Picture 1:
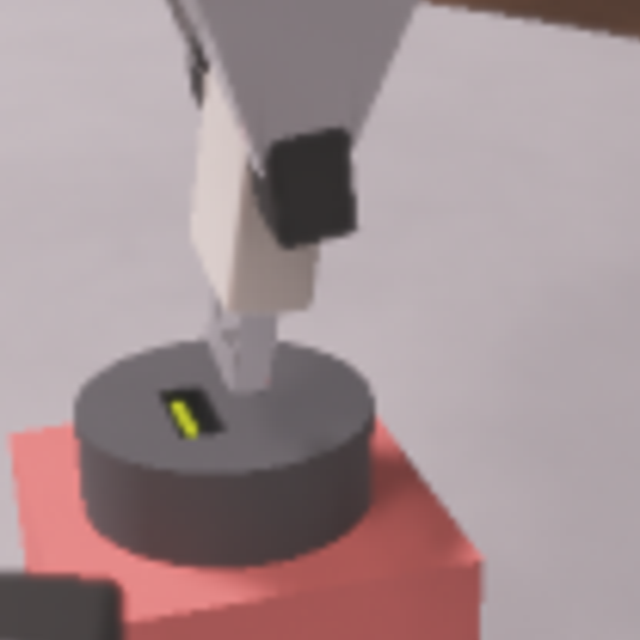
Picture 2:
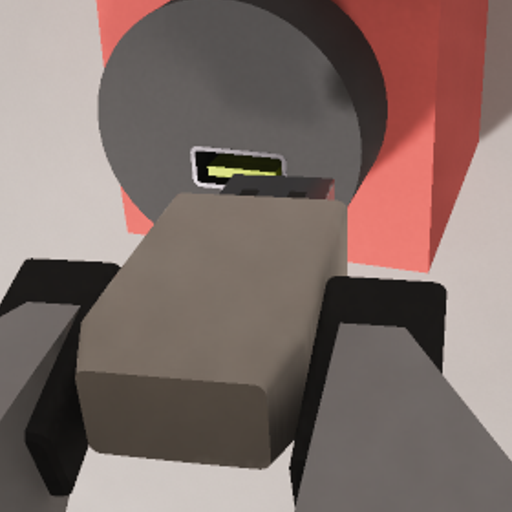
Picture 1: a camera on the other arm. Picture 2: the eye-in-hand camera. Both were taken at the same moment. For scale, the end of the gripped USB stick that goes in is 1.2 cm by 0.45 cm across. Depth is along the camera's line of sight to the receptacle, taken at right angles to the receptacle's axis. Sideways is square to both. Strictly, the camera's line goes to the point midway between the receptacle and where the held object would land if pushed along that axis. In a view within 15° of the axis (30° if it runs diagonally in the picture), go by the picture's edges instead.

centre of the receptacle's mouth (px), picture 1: [191, 411]
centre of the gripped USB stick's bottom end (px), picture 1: [236, 364]
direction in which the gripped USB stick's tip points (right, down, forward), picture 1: [-0.11, 0.72, 0.69]
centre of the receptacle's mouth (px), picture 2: [238, 170]
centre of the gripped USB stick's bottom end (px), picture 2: [283, 193]
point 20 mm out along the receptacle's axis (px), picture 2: [171, 248]
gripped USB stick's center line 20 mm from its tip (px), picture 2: [243, 272]
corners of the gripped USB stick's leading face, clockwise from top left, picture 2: [232, 172], [335, 177], [334, 214], [233, 208]
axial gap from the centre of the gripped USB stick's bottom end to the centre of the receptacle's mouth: 11 mm
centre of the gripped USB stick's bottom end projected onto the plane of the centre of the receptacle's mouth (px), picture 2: [312, 154]
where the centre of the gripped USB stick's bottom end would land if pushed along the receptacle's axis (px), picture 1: [239, 445]

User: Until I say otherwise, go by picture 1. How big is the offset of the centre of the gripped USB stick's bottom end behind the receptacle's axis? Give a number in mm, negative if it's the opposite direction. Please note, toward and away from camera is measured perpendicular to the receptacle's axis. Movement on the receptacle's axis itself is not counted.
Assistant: -9

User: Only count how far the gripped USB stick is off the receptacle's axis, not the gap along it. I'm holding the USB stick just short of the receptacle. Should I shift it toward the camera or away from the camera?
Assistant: I should shift it away from the camera.

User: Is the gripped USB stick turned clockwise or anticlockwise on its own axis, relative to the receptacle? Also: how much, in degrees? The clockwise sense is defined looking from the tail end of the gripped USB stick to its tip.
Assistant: 0.3 degrees clockwise

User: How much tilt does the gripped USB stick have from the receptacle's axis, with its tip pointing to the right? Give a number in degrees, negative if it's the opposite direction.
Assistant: -7.7

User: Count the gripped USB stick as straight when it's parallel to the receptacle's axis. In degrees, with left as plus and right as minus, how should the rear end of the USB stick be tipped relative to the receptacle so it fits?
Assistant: +7.7°

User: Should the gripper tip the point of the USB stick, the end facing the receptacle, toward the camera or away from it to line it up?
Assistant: Toward the camera

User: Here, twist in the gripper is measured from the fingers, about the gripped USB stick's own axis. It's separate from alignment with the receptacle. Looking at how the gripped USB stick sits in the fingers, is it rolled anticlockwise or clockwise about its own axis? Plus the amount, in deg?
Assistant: 0.0 degrees

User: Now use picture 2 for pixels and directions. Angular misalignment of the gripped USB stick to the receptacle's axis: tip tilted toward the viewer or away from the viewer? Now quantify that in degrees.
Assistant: 10.1 degrees away
